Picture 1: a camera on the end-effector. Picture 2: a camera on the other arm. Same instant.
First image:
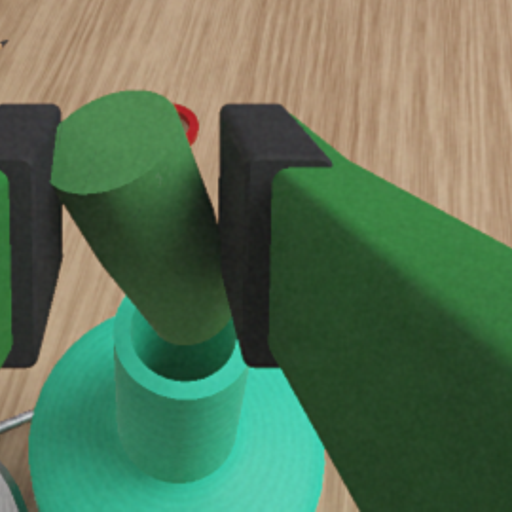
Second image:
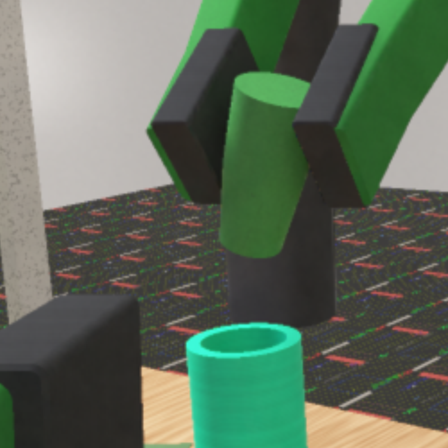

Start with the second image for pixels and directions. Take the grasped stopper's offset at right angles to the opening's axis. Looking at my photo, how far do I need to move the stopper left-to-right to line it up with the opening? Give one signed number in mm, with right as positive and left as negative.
-3.0 mm

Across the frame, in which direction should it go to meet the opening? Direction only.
left

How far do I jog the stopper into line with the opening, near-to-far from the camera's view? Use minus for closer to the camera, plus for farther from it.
-6.3 mm

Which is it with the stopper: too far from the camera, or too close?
Too far from the camera, 6.3 mm.

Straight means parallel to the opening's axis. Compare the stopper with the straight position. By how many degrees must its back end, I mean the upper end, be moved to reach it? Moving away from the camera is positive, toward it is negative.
+16°
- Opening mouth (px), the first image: (183, 330)
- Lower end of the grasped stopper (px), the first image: (192, 305)
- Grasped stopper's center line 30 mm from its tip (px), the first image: (126, 173)
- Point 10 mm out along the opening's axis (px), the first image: (185, 300)
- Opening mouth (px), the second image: (243, 339)
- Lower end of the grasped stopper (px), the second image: (250, 242)
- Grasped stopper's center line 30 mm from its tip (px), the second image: (274, 118)
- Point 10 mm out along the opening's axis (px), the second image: (240, 295)
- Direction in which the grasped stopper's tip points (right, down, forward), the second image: [-0.23, 0.88, 0.42]
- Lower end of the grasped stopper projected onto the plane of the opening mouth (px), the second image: (256, 330)
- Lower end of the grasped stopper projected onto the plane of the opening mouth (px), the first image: (187, 367)
